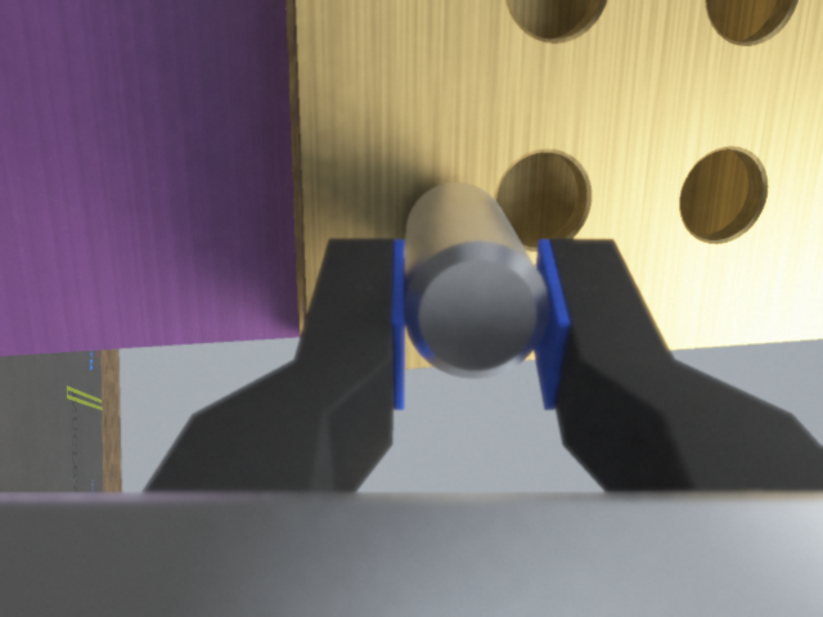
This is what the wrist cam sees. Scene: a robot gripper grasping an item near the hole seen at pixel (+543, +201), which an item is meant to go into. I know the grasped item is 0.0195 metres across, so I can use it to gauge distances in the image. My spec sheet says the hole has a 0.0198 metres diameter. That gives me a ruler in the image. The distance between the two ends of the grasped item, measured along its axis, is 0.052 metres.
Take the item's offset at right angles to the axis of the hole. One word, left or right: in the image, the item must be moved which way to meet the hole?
right
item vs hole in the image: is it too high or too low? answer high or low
low
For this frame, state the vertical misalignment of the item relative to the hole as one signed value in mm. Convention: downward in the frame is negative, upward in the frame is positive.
-4 mm
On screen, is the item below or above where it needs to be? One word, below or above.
below
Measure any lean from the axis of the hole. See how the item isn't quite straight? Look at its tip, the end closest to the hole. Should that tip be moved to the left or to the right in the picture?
Left
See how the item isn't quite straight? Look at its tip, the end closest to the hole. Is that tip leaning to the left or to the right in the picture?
Right
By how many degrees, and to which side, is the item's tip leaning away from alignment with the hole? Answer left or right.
12 degrees, right
